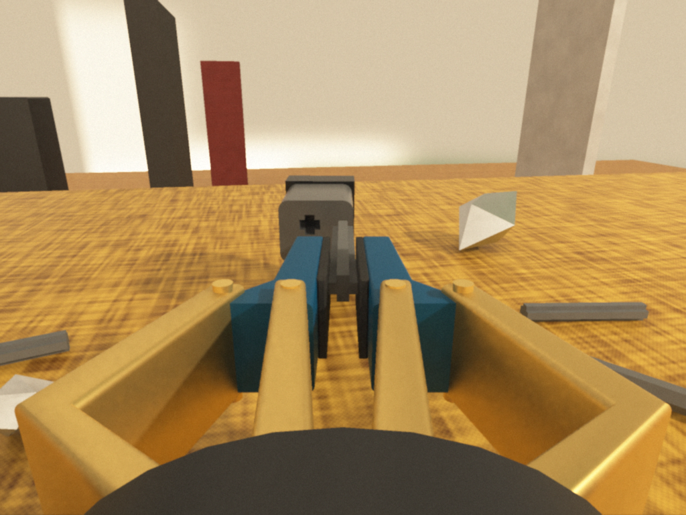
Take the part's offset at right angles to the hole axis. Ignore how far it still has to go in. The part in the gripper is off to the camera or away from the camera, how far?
To the camera, 2.1 mm.

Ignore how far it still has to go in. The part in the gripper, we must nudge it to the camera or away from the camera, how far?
Away from the camera, 2.1 mm.

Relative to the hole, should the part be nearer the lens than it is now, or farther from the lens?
Farther

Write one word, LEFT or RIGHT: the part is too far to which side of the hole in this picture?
RIGHT

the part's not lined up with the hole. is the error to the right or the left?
to the right

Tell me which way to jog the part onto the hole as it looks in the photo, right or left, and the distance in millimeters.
Left, 14.5 millimeters
